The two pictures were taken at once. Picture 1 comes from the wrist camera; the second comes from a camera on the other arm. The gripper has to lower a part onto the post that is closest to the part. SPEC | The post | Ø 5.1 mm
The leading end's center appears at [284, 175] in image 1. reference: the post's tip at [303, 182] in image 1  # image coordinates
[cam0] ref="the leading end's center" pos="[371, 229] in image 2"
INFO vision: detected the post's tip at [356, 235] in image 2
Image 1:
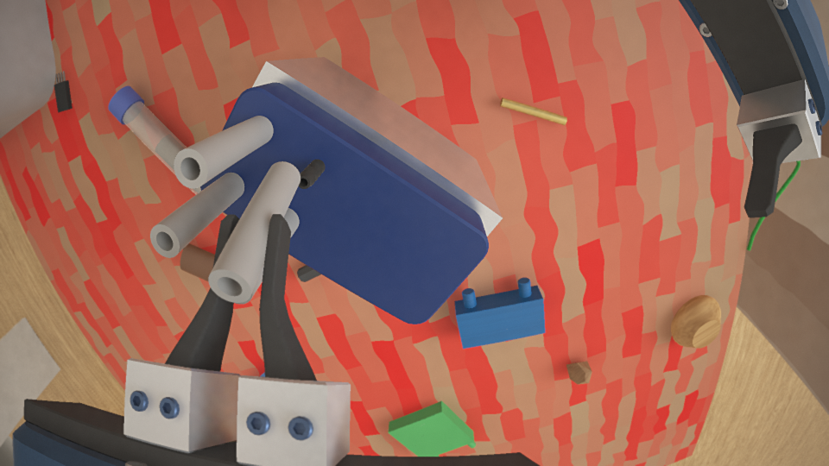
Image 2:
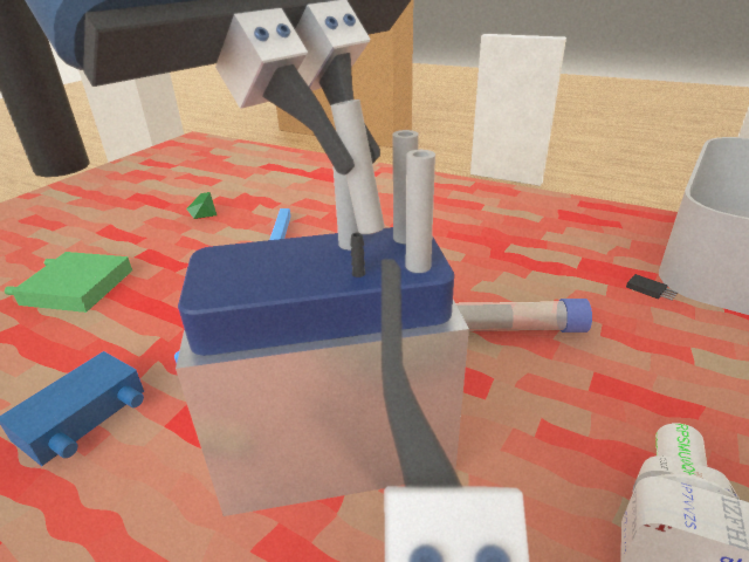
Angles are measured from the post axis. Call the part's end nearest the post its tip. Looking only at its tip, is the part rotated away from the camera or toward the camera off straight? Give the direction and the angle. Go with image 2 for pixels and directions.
Toward the camera, 9°

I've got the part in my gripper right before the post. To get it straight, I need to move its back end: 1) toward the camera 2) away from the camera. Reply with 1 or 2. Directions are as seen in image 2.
1

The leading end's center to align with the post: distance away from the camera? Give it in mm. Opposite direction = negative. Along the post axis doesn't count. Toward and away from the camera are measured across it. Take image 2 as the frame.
-1.6

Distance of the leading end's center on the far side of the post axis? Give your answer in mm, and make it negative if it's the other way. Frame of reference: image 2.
1.6

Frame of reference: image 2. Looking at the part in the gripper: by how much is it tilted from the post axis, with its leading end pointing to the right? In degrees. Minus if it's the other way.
9

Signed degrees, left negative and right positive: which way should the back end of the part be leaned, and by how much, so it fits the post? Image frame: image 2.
+9°
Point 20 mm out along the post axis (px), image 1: [280, 208]
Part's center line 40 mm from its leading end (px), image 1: [235, 274]
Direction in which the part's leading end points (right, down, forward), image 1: [0.00, -0.61, 0.79]
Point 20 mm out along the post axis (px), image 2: [353, 181]
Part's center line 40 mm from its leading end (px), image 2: [347, 114]
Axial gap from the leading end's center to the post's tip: 1.1 mm
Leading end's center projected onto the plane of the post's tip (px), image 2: [371, 232]
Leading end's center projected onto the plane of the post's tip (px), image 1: [286, 174]

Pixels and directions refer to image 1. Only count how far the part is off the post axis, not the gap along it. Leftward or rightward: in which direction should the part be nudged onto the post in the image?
Rightward

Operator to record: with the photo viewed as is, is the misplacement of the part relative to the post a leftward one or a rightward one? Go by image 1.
Leftward
